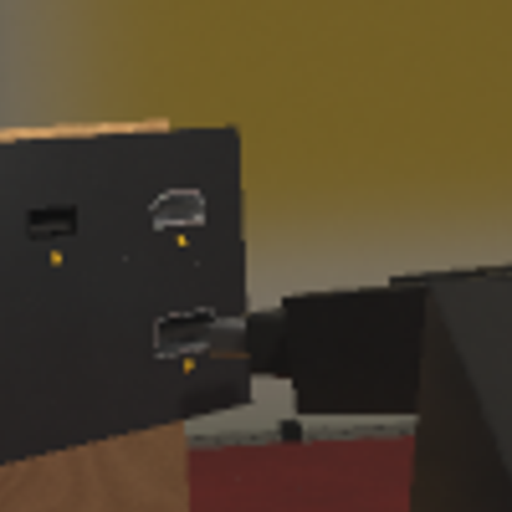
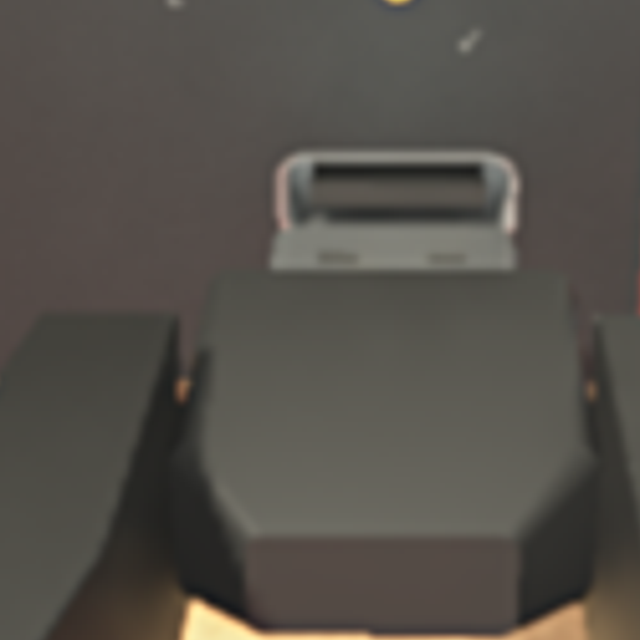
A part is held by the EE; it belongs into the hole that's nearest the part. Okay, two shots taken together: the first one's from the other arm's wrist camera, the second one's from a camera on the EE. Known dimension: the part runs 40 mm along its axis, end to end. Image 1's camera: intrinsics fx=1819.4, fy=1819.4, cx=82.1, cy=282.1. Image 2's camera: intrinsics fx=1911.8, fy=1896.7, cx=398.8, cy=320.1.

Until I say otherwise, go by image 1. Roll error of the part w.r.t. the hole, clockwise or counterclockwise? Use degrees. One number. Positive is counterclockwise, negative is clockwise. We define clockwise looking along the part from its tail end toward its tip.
0
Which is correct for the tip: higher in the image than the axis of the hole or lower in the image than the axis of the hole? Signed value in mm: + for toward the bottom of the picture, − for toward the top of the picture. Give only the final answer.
-0.1
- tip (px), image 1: (234, 334)
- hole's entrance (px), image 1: (185, 332)
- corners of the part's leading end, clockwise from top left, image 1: (204, 323), (261, 312), (263, 345), (206, 357)
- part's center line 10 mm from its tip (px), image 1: (278, 336)
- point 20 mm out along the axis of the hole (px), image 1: (270, 336)
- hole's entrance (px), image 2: (397, 199)
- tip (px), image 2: (393, 264)
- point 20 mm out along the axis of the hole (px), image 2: (393, 318)
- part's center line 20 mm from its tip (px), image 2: (388, 404)
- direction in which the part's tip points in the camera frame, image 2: [0.01, -0.47, 0.88]
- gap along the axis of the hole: 11.9 mm
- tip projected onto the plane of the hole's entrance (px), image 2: (396, 197)
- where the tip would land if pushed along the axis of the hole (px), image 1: (185, 332)
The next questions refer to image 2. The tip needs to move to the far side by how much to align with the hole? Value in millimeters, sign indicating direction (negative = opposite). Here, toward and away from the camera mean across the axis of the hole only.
0.2
